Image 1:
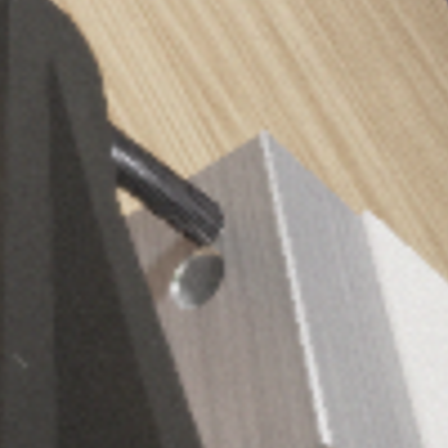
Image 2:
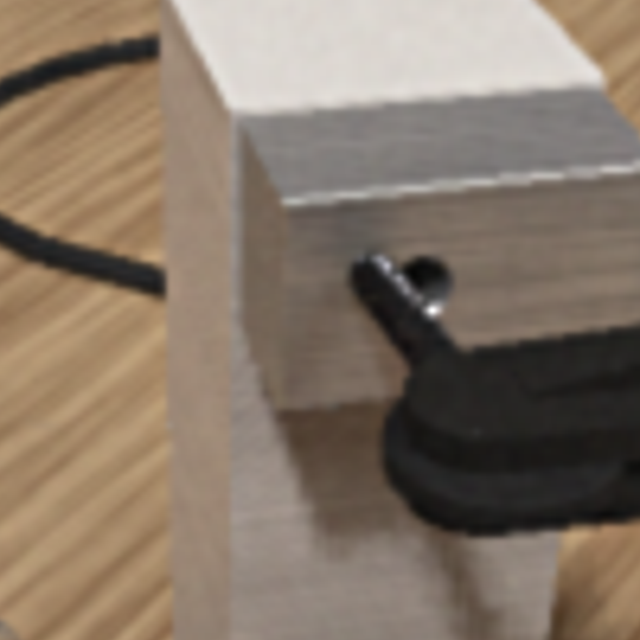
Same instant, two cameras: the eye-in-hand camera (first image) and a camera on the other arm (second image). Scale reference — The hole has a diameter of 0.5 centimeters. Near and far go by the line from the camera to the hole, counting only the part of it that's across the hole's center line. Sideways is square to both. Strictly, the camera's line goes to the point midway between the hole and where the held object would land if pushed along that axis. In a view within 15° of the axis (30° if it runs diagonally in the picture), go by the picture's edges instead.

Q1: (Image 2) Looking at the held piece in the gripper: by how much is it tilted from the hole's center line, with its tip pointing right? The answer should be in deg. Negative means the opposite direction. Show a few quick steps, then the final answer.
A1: Tip at (369, 273)
30 mm back along its center line: (531, 484)
If it were straight, that would be at (491, 492)
The difference has a component of 38.4 px right
At about 15.07 px/mm, that's 38.4 / 15.07 = 2.5 mm
Its rear end leans asin(2.5 / 30) = 5° that way, so its tip points left
Final answer: -5
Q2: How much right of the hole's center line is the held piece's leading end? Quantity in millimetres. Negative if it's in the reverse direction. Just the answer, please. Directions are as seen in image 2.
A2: -3.0
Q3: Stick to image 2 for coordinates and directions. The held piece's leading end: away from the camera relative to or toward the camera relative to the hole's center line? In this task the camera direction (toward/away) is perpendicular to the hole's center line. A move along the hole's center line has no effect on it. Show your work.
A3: Image 2: tip at (369, 273), hole at (422, 286)
Image 1: tip at (207, 225), hole at (198, 278)
Let g be the gap along the axis, d the offset away from image 2's camera, and s the offset to the right in image 2
s ≈ -3.0 mm
In image 2 it looks -2.9 mm out along the axis: 0.57 g + 0.82 d + 0.01 s = -2.9
In image 1 it looks 2.0 mm out along the axis: 0.77 g + 0.04 d - 0.64 s = 2.0
Solving: g = 0.3 mm, d = -3.7 mm
Final answer: toward
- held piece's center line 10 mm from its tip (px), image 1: (134, 169)
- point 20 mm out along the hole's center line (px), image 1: (40, 147)
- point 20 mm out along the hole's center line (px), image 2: (503, 423)
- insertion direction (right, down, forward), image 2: [-0.20, -0.53, 0.83]
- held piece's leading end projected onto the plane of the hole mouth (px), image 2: (368, 271)
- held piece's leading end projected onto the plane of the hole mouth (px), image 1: (209, 227)
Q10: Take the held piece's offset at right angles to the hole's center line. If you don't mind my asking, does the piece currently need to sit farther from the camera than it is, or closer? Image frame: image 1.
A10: closer
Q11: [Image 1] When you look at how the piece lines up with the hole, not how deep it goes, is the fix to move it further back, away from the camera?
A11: No
